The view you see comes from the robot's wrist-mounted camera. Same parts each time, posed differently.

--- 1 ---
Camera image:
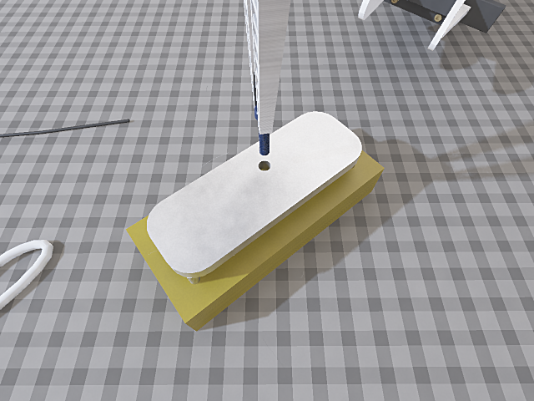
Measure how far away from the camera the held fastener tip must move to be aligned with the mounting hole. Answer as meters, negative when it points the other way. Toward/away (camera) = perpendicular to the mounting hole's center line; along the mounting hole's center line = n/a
0.0000
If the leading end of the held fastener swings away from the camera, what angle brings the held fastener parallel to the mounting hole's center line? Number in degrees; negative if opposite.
0
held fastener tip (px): (264, 152)
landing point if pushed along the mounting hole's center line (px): (264, 165)

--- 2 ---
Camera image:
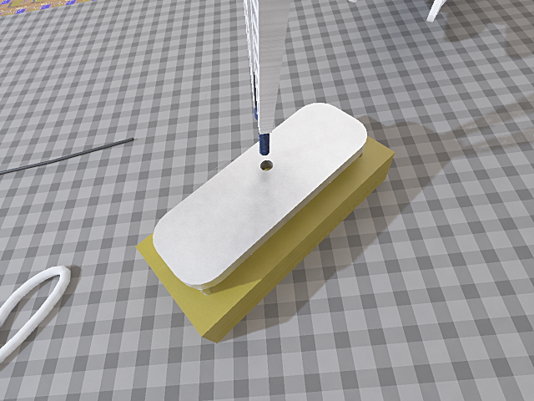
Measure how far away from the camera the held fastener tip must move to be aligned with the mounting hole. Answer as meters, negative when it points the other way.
-0.0032
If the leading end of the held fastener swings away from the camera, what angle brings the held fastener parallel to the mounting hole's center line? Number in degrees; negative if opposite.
-2
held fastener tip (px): (264, 152)
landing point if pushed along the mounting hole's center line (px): (265, 160)

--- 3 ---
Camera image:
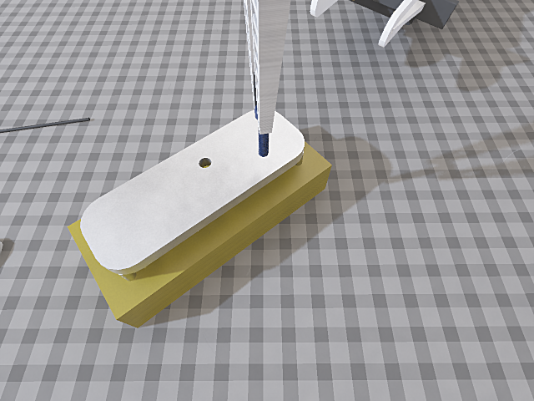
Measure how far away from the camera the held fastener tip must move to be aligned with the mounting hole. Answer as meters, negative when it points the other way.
+0.0076
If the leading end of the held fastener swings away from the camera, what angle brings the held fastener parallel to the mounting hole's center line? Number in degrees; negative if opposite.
+1
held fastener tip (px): (263, 153)
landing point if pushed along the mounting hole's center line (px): (263, 165)

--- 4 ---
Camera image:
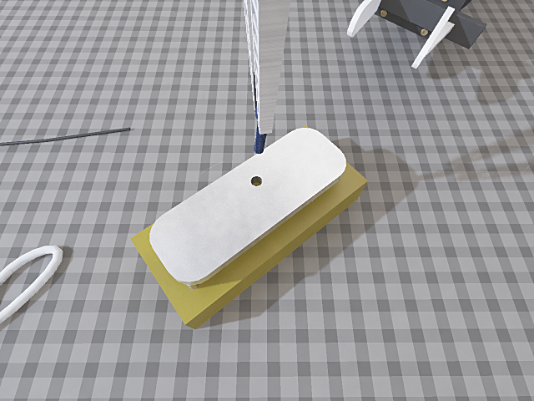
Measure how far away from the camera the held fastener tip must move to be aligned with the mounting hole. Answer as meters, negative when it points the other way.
-0.0008
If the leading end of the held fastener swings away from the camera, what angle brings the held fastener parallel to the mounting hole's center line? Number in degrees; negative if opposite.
0
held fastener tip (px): (258, 150)
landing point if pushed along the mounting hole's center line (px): (259, 179)

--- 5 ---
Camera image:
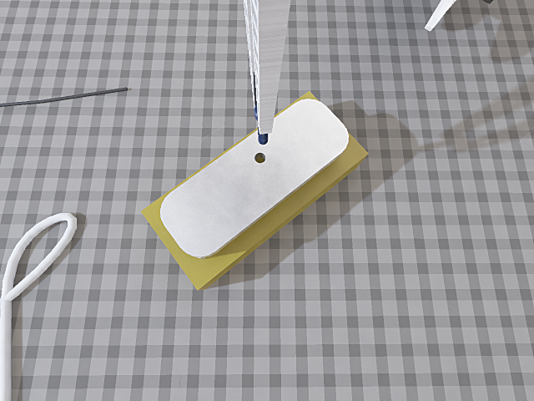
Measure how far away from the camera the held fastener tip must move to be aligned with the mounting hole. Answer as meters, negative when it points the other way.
+0.0017
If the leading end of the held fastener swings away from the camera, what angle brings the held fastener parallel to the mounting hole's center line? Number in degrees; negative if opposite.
0
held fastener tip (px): (263, 140)
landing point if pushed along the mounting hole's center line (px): (262, 160)

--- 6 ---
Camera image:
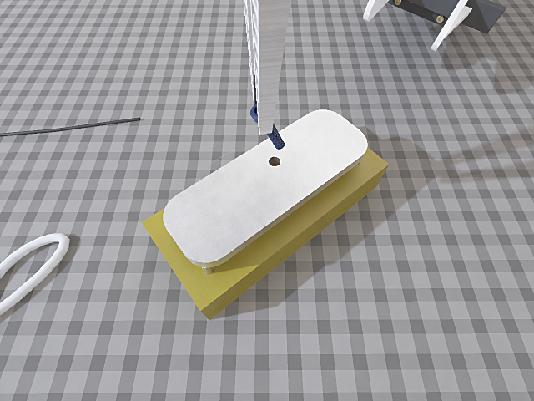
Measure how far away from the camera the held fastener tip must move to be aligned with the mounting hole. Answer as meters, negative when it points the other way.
+0.0031
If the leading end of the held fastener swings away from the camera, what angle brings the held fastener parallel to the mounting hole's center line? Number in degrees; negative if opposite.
-8
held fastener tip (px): (280, 145)
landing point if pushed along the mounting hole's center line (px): (278, 166)

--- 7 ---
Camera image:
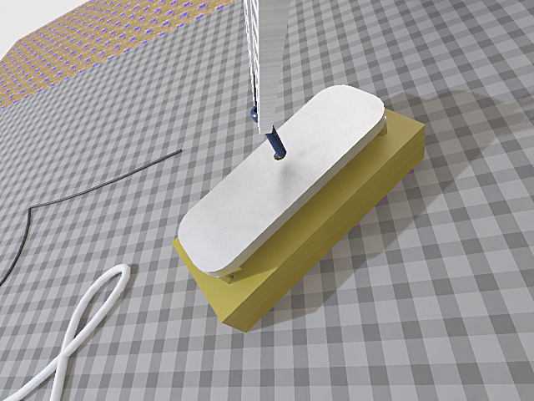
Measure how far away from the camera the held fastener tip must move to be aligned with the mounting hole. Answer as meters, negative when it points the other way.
+0.0053
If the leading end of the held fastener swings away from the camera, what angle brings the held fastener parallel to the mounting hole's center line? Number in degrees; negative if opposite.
+2
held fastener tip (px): (282, 153)
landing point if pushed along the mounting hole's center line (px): (285, 160)

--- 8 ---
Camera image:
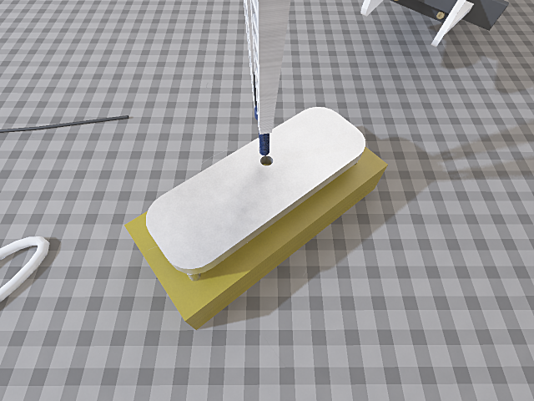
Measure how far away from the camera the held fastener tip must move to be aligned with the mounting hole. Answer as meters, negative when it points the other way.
+0.0004
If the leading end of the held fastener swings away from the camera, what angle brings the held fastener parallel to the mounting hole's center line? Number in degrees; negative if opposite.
-1
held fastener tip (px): (264, 152)
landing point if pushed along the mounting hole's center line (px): (264, 161)
